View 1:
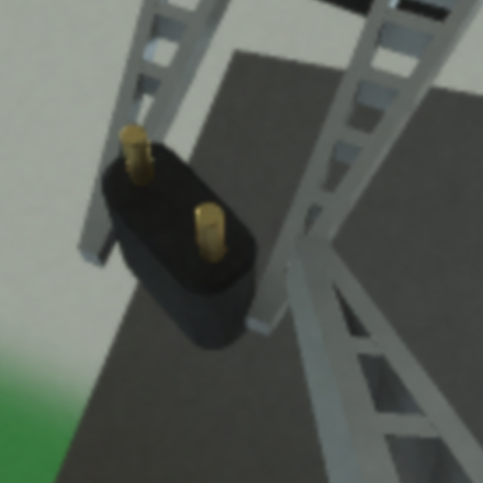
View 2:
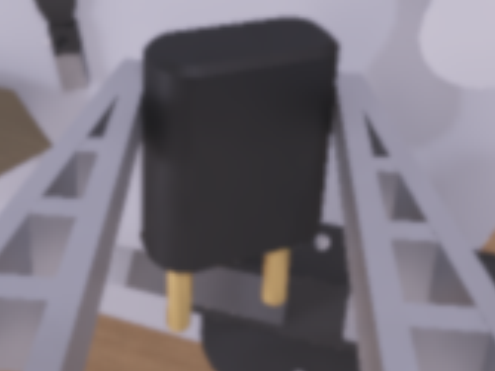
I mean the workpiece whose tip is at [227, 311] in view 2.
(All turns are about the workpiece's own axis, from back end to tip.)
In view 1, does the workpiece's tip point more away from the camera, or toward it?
Toward
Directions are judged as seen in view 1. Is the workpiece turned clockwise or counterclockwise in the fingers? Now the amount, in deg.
27° clockwise
